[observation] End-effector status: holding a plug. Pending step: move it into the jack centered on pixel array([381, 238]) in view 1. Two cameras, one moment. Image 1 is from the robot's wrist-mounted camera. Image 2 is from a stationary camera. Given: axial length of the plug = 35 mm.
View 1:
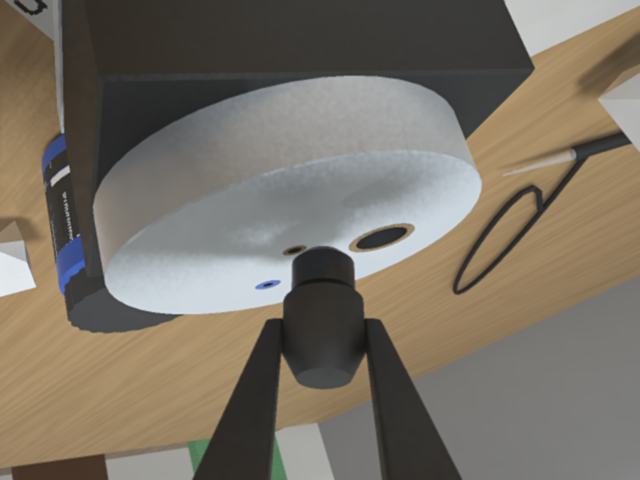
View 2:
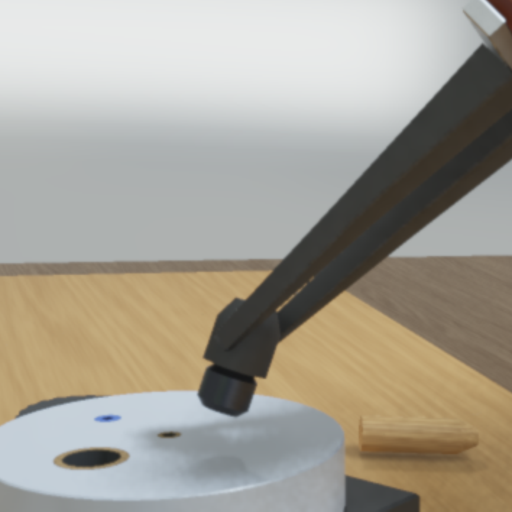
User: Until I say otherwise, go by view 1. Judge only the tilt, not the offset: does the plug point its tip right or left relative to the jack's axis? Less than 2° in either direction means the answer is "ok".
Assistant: right
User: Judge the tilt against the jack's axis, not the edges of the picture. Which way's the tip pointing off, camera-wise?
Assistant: Away from the camera.
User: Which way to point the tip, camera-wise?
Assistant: Toward the camera.
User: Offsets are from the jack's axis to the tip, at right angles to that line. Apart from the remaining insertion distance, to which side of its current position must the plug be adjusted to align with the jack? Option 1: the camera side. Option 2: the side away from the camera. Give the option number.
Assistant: 2
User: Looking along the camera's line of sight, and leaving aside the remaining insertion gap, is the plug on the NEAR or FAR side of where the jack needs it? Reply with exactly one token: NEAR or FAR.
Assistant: NEAR
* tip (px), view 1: [323, 257]
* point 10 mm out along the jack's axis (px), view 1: [390, 266]
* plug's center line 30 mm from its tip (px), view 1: [323, 359]
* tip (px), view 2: [220, 410]
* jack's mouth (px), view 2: [91, 458]
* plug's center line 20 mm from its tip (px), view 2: [240, 349]
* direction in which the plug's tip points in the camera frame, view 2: [-0.32, 0.94, -0.10]
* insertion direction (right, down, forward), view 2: [0.01, 1.00, 0.05]
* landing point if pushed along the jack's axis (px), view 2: [220, 446]
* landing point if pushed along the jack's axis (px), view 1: [312, 221]
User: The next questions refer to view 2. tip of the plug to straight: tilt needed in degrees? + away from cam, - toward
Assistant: +6°
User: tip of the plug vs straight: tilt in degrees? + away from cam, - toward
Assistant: -6°
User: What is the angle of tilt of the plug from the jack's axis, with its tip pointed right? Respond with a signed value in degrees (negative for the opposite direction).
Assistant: -20
